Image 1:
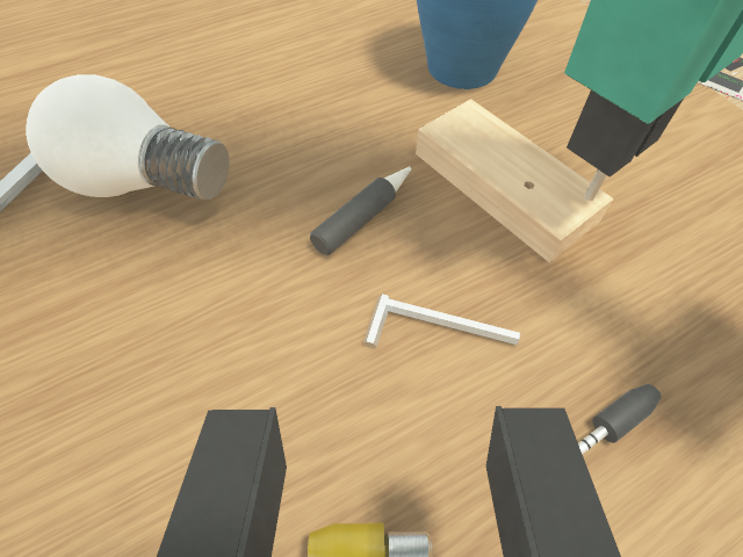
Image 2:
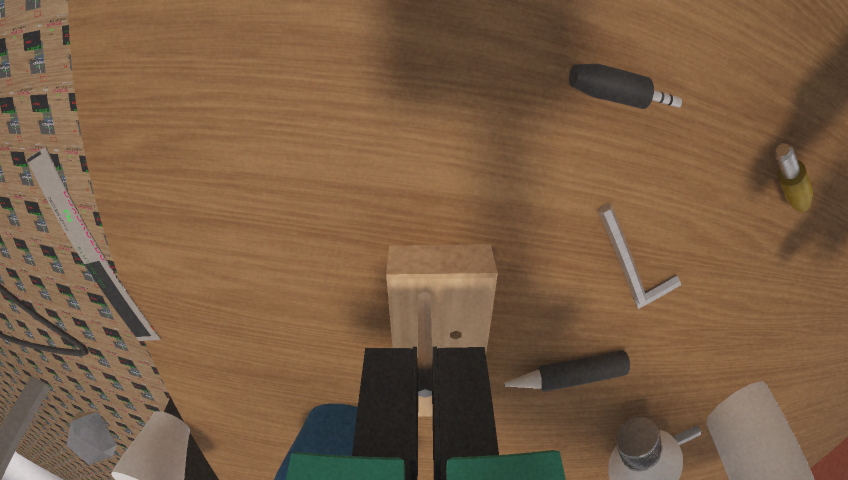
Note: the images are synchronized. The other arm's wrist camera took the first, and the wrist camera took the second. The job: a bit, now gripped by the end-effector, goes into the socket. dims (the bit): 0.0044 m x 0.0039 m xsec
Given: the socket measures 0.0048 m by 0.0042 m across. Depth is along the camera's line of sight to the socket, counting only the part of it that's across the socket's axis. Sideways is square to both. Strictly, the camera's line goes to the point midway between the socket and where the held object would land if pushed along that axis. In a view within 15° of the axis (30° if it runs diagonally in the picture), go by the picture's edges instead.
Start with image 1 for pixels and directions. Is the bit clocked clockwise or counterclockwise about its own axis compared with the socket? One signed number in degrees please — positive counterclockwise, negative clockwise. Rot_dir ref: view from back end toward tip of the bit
0
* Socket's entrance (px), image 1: [529, 185]
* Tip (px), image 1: [588, 197]
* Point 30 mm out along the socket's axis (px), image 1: [549, 130]
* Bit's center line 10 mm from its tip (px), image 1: [597, 180]
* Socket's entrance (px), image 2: [455, 335]
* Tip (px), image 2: [424, 296]
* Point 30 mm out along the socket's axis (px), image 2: [461, 406]
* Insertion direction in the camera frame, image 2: [0.01, -0.56, 0.83]
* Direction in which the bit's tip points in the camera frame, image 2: [0.01, -0.56, 0.83]
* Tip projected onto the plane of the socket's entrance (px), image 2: [424, 290]
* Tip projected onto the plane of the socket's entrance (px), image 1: [586, 202]
